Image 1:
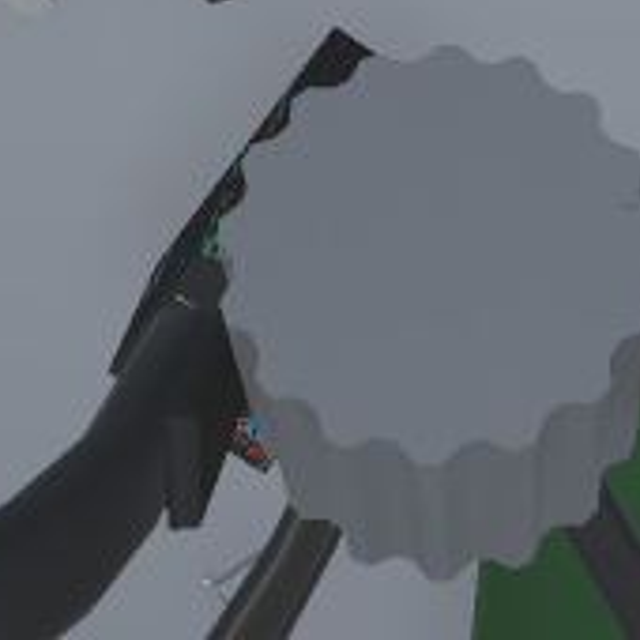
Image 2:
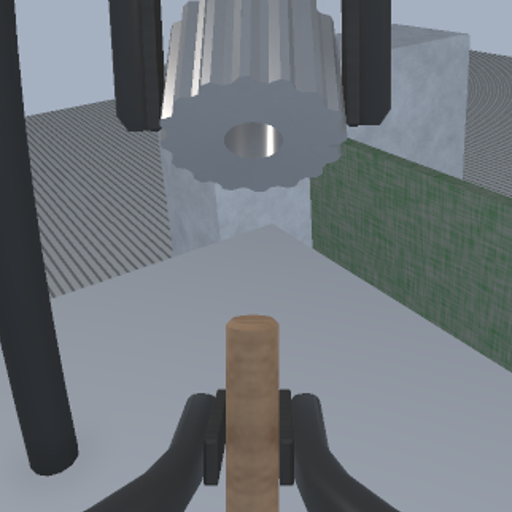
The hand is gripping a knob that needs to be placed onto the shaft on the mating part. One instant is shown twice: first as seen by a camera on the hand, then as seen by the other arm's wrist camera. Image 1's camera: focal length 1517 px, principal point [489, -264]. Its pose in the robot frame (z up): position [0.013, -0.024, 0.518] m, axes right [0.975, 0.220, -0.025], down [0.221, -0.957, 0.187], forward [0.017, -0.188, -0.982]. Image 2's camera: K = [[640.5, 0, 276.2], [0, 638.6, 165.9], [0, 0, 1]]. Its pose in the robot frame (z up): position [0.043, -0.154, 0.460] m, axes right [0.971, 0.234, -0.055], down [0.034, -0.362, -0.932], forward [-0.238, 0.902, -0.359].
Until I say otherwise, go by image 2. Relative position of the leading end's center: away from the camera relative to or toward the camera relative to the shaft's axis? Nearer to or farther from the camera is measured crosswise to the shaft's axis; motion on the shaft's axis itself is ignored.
toward

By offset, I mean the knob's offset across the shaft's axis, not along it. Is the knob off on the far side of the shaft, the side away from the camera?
No

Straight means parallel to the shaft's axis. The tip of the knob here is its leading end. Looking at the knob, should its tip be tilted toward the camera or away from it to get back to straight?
away

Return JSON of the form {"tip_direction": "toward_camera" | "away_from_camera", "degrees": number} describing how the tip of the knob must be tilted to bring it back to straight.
{"tip_direction": "away_from_camera", "degrees": 34}
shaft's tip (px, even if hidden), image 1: [444, 224]
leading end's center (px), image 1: [448, 368]
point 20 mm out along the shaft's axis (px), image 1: [442, 257]
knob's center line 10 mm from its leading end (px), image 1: [444, 294]
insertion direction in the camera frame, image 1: [-0.02, 0.21, 0.98]
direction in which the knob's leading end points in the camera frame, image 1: [0.01, 0.72, 0.70]
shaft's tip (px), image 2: [252, 319]
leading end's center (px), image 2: [253, 141]
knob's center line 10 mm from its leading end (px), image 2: [253, 83]
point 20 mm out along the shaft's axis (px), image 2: [252, 173]
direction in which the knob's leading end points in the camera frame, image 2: [0.01, 0.82, -0.58]
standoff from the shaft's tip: 2.41 cm
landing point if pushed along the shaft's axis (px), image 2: [253, 329]
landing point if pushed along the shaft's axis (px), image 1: [450, 305]

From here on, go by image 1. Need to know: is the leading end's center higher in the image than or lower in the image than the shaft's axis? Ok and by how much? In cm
0.60 cm lower

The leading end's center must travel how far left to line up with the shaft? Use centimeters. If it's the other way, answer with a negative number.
+0.04
